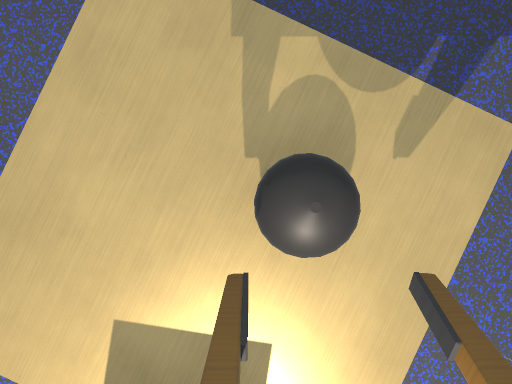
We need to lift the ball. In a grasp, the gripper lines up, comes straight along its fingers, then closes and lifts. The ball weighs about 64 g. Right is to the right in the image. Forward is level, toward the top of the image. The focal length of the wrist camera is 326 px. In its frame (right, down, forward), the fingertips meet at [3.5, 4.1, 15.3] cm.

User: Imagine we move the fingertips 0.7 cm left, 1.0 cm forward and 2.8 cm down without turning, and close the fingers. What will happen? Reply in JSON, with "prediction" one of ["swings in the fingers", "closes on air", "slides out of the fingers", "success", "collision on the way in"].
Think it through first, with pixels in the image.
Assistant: Open fingertips: [236, 249] and [373, 248]
Their height above the table: 3.3 cm
Way in: clear.
The fingers overlap it by 1.1 cm from their tips.
They meet a corner or a slope.
That's too steep for friction to hold.
Answer: {"prediction": "slides out of the fingers"}

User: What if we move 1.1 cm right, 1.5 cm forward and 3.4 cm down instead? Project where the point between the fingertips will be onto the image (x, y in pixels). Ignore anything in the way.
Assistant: [334, 237]

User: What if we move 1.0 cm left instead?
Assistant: [307, 280]
